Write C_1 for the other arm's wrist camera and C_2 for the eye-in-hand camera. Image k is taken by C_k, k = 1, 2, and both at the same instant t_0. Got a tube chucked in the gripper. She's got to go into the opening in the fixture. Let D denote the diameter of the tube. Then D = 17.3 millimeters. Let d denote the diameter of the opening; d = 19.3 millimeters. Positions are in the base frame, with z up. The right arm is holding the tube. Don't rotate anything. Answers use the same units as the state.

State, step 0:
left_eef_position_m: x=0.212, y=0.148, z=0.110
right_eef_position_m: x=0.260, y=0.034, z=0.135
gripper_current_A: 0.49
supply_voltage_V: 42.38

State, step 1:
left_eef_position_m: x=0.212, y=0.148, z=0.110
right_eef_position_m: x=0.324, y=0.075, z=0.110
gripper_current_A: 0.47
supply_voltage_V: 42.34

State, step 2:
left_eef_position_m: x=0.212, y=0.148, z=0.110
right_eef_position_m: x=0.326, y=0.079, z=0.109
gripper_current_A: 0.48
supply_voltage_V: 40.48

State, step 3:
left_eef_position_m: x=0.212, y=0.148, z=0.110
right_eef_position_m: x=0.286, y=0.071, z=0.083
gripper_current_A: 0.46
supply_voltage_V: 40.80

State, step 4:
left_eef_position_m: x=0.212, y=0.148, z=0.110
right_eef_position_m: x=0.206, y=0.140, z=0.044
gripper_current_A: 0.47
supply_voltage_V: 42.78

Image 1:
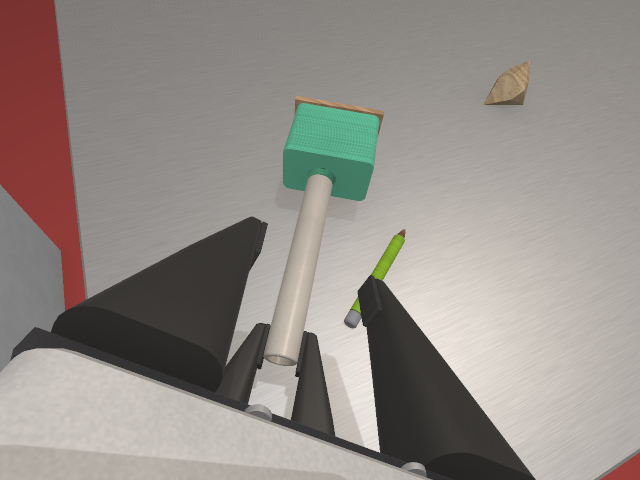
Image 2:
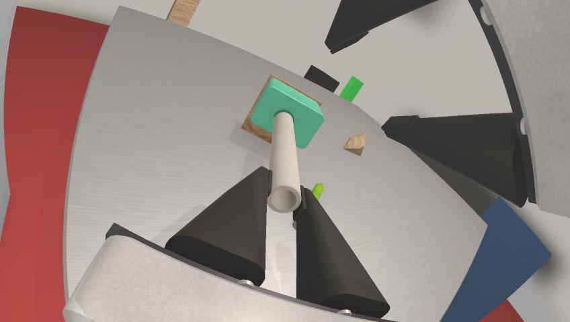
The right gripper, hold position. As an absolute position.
x=0.206, y=0.140, z=0.044
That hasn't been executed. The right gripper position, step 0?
x=0.260, y=0.034, z=0.135
